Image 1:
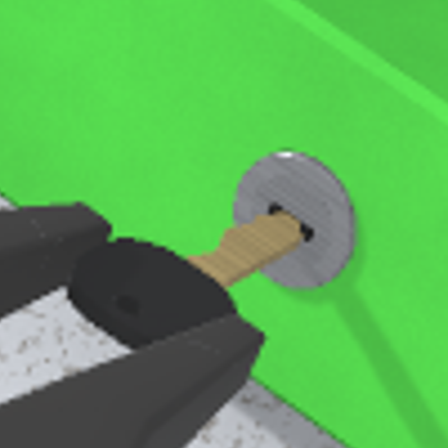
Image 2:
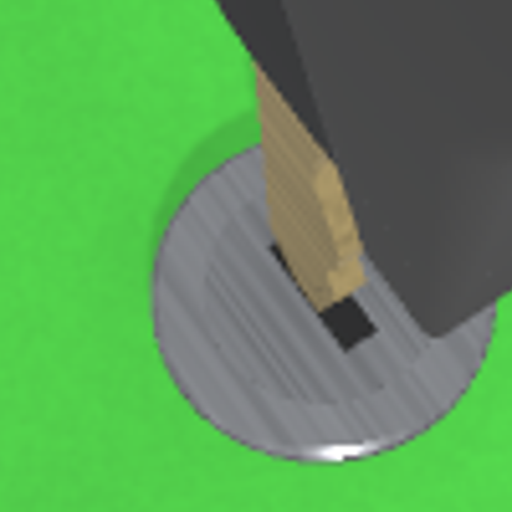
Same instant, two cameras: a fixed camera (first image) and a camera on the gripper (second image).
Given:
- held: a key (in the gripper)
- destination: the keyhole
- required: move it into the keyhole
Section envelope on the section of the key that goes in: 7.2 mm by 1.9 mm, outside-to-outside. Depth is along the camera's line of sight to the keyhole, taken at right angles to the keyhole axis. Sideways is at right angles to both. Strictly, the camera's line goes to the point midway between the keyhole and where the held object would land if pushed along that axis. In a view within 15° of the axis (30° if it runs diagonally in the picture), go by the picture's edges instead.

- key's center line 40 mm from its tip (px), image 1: (130, 311)
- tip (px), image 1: (290, 222)
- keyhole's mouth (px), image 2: (322, 289)
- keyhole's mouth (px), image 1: (291, 222)
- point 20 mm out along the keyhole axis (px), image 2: (311, 150)
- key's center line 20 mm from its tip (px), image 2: (314, 131)
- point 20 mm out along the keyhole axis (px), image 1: (211, 258)
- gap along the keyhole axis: 0.2 mm
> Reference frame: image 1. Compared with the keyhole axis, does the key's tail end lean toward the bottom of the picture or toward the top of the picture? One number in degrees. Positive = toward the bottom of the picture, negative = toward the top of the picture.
3
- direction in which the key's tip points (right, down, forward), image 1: [0.50, -0.22, 0.84]
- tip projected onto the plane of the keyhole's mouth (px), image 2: (322, 289)
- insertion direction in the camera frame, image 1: [0.52, -0.17, 0.84]
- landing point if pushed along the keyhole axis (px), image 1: (291, 221)
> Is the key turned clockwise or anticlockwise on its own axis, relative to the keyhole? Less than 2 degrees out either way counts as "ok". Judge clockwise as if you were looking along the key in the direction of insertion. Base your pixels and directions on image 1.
ok
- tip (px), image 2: (322, 288)
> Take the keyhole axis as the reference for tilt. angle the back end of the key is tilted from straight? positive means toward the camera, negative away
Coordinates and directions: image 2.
-3°
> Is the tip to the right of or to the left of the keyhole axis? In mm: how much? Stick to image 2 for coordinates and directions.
0.0 mm
